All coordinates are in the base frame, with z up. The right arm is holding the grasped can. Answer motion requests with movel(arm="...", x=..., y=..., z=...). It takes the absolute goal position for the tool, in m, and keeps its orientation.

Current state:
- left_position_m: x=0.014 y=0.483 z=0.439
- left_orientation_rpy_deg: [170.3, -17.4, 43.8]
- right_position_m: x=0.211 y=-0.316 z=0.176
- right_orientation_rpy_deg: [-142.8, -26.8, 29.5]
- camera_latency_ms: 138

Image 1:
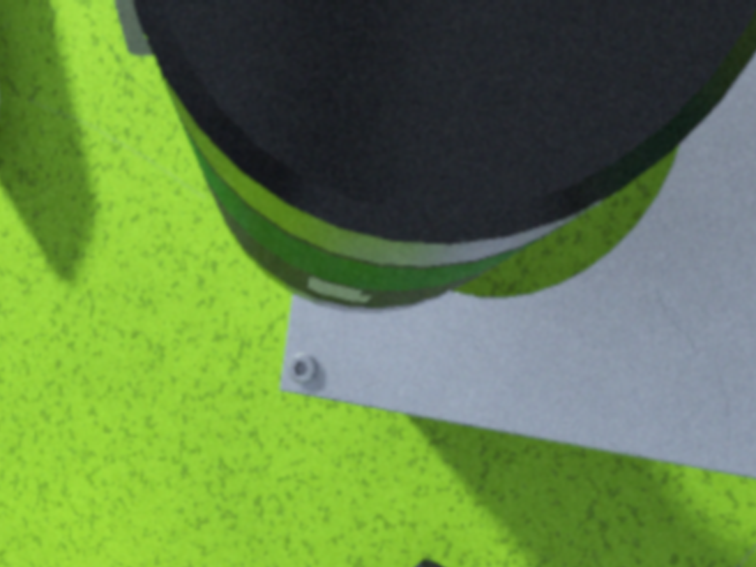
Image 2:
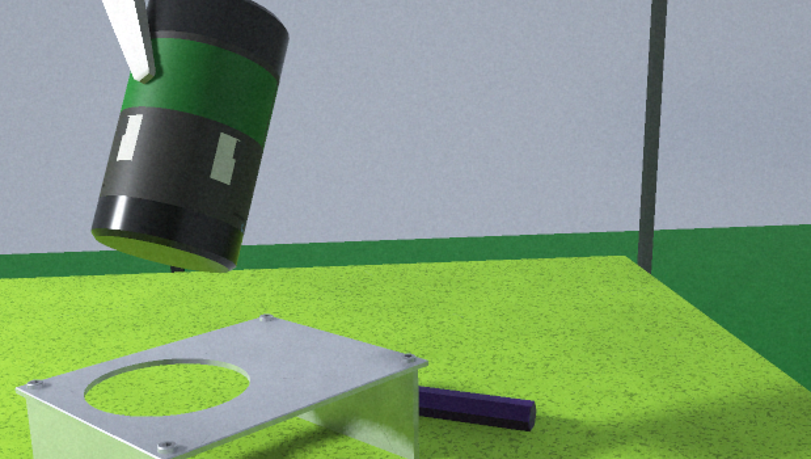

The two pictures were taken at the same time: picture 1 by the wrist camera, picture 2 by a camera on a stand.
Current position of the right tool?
x=0.211 y=-0.316 z=0.176
